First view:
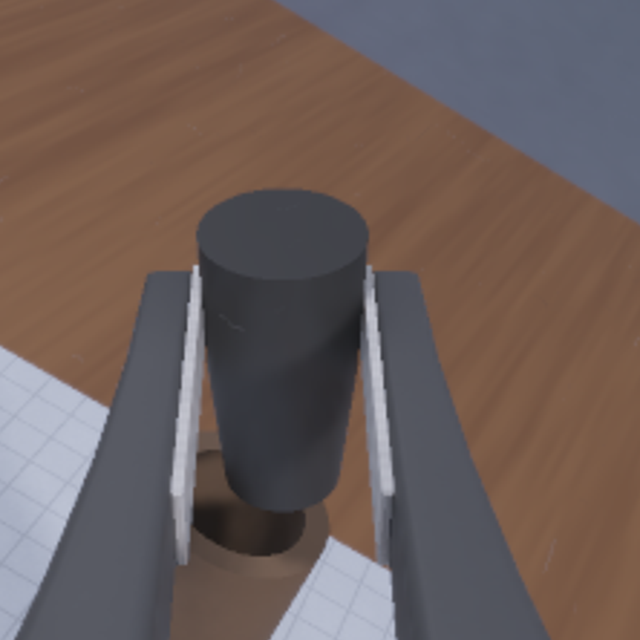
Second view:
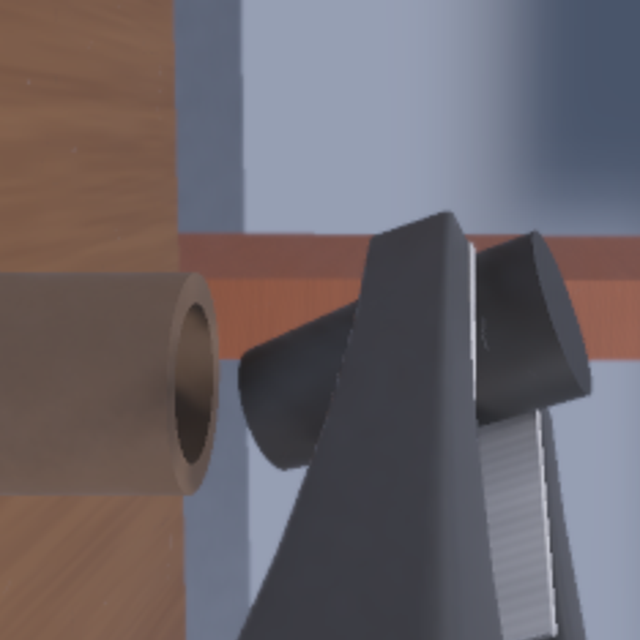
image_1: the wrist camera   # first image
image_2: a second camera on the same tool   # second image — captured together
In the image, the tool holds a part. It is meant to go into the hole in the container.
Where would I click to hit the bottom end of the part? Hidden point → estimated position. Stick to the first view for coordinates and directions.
(282, 471)
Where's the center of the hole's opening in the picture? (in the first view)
(240, 501)
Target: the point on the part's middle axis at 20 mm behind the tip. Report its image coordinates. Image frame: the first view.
(282, 327)
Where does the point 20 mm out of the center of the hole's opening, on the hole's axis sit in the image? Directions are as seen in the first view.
(306, 377)
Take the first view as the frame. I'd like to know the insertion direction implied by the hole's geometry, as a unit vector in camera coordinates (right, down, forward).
[-0.37, 0.74, 0.56]
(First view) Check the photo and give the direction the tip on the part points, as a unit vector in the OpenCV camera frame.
[0.00, 0.81, 0.59]
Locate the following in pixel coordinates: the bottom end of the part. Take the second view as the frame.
(269, 409)
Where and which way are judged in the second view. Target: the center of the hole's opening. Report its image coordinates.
(195, 383)
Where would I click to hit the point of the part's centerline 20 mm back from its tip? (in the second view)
(452, 349)
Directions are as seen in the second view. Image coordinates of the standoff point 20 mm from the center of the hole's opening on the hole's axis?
(393, 383)
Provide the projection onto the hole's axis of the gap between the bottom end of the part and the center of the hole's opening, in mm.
7.5 mm
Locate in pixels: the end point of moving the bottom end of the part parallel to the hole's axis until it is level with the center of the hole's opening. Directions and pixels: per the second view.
(195, 409)
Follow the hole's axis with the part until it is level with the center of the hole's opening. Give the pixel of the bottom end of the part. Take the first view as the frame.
(258, 514)
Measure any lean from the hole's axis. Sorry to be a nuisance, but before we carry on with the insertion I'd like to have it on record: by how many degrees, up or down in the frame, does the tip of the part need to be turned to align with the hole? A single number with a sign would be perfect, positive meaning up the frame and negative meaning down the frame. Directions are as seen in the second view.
+17°
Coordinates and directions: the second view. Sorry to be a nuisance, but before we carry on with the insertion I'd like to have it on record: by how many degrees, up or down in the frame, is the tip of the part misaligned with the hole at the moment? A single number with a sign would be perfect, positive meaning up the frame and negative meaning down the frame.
-17°
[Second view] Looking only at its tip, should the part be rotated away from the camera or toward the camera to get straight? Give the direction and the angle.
Toward the camera, 13°
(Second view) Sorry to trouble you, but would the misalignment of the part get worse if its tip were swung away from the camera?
Yes
